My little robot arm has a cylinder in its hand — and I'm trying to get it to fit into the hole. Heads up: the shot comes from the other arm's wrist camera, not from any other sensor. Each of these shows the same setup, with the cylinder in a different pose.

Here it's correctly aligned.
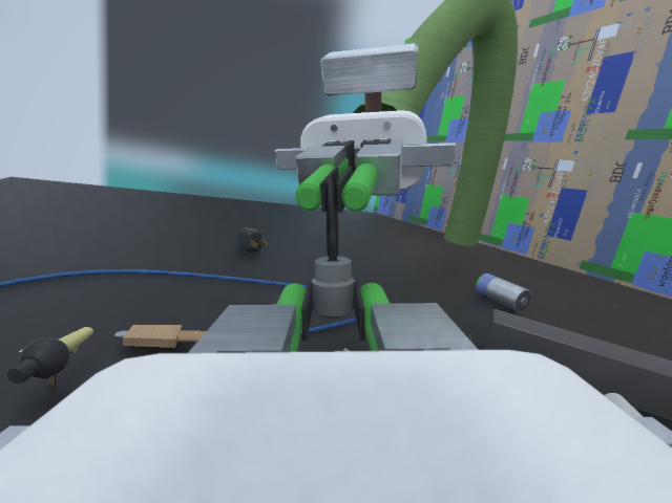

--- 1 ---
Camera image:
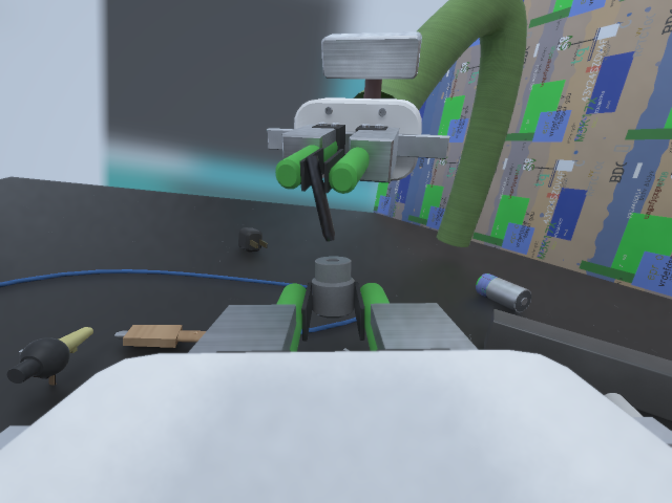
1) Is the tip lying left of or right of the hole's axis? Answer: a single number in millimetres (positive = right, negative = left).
-1
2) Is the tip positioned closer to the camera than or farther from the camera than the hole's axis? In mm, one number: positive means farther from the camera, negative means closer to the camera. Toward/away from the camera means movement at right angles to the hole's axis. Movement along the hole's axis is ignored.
-3
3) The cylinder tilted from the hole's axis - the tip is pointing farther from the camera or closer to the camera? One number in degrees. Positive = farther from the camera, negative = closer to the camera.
-3
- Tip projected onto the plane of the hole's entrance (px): x=330, y=261

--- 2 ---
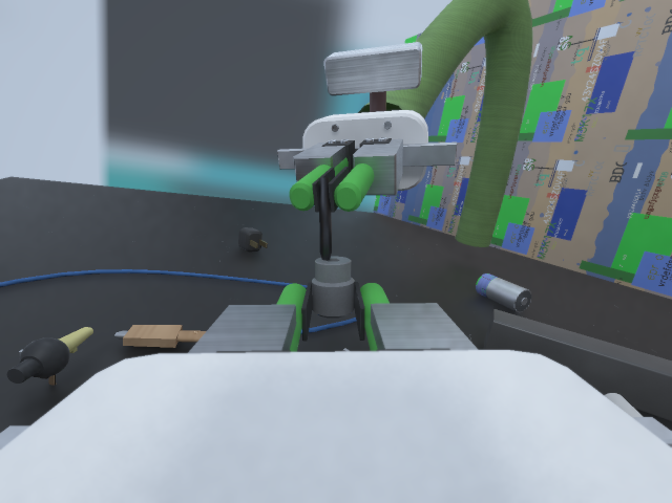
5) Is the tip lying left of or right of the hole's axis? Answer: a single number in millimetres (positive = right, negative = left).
-3
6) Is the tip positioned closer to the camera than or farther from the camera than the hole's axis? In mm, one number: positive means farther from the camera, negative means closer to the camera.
1
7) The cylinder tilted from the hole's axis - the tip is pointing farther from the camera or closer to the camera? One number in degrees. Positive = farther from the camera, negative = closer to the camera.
0
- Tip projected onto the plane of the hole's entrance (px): x=325, y=259

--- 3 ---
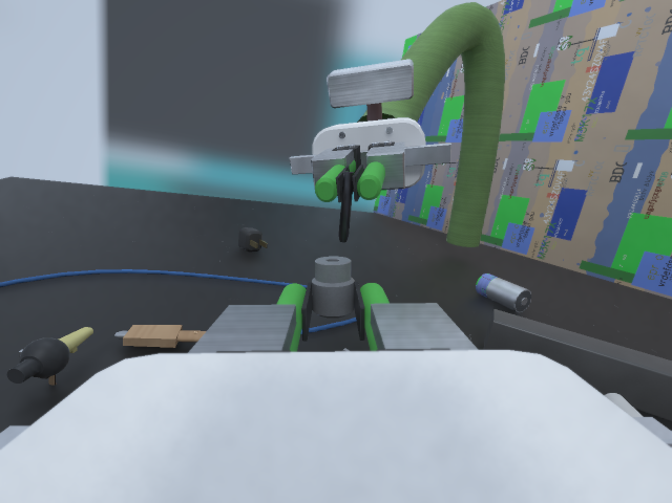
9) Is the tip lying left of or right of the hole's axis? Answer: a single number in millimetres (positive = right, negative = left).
5
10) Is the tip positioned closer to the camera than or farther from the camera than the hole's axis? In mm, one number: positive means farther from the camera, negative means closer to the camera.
26
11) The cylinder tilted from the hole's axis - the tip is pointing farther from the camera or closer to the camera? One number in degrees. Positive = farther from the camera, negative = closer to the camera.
5
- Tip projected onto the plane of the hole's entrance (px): x=343, y=248

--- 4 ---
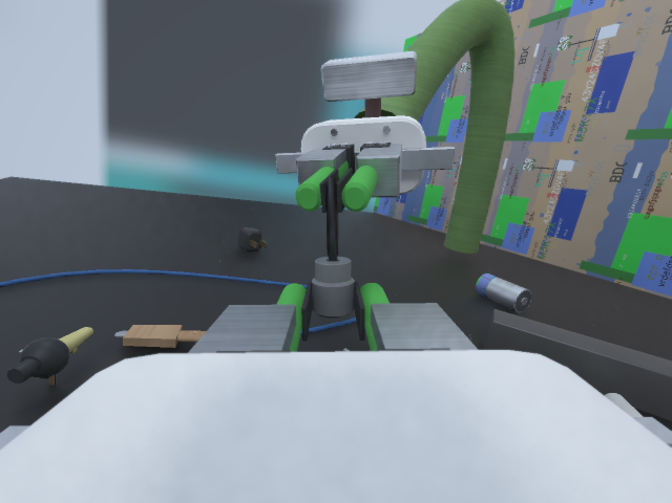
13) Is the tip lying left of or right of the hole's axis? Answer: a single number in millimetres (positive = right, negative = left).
0
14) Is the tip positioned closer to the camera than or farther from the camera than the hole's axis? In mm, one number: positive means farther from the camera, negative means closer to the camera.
0
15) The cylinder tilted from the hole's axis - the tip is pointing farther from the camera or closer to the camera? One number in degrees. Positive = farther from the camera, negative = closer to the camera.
0
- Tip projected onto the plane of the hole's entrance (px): x=332, y=259

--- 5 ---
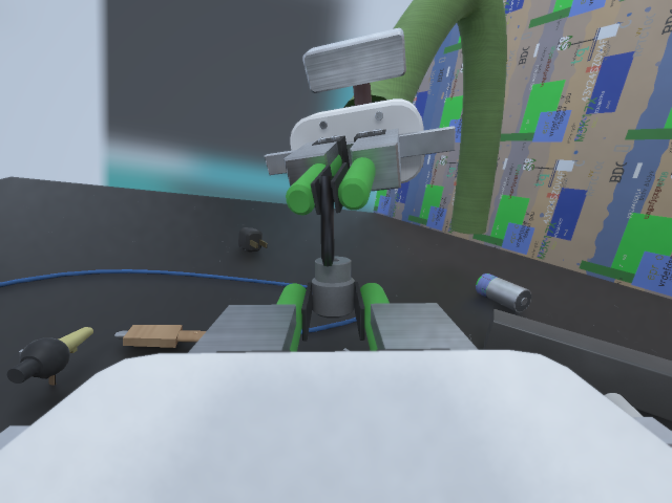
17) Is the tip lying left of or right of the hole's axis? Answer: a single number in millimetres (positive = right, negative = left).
-2
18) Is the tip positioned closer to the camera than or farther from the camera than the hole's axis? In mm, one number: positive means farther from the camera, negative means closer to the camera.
-12
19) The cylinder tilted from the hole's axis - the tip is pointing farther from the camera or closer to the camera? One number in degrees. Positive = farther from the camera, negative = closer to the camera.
1
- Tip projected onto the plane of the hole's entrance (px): x=327, y=266

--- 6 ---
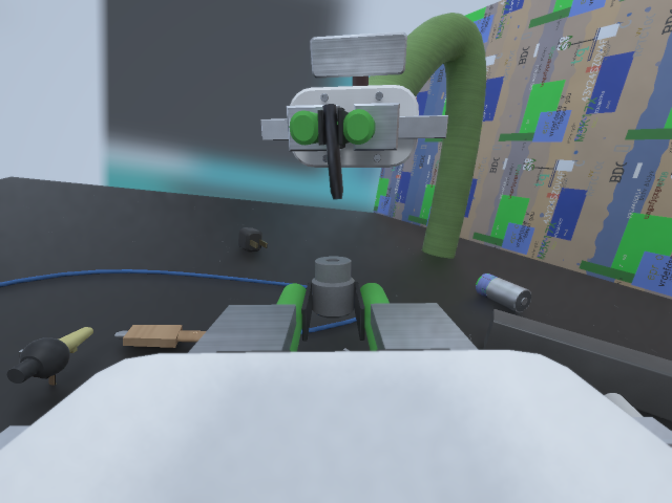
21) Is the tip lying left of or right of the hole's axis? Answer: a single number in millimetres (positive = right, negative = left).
2
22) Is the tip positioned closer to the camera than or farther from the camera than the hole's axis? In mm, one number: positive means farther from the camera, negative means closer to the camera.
-8
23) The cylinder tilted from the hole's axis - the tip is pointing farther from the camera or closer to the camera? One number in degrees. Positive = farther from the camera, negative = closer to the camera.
-1
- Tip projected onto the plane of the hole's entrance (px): x=337, y=264

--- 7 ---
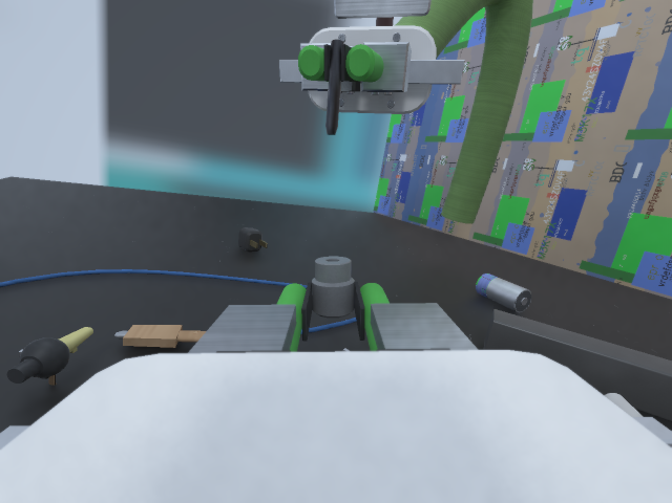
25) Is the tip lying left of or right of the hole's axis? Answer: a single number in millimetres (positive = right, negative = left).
0
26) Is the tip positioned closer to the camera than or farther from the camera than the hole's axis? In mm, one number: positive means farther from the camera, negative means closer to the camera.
6
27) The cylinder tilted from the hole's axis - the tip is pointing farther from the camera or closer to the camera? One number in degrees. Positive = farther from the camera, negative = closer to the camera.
1
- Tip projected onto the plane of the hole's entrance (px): x=332, y=257
